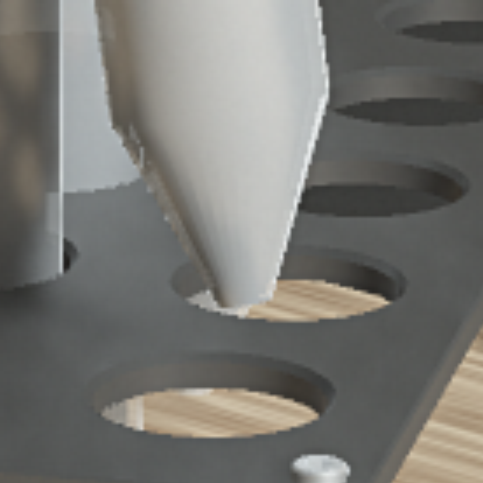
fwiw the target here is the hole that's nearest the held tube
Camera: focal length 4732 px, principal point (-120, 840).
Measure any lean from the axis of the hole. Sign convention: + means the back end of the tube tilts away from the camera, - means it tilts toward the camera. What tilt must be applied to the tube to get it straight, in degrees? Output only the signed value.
-9

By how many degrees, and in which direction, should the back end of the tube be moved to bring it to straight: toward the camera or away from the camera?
9°, toward the camera

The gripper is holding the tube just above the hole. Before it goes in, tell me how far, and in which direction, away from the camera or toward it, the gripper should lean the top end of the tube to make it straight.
9 degrees, toward the camera

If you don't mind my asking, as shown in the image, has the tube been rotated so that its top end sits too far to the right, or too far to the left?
Its top end sits 8° too far to the left.

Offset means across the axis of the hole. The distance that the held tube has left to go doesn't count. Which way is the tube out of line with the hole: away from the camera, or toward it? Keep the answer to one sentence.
It is out of line away from the camera.

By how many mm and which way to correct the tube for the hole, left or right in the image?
4 mm left

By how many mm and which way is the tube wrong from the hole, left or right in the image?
4 mm right

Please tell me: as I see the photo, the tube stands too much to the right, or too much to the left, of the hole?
Too much to the right
